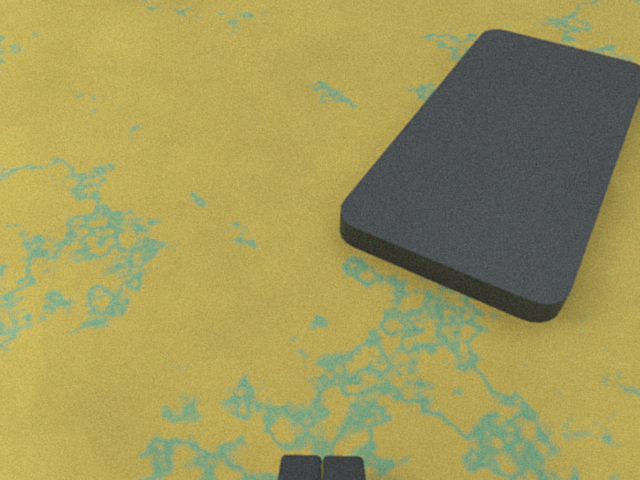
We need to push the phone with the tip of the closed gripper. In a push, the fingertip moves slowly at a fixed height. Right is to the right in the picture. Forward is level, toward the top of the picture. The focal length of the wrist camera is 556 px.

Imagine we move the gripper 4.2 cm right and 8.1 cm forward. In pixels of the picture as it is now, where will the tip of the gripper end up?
[448, 223]

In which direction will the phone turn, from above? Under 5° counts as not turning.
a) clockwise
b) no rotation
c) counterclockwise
b

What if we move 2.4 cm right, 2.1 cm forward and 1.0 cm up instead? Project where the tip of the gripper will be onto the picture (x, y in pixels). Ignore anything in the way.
[419, 371]

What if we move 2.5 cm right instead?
[432, 472]
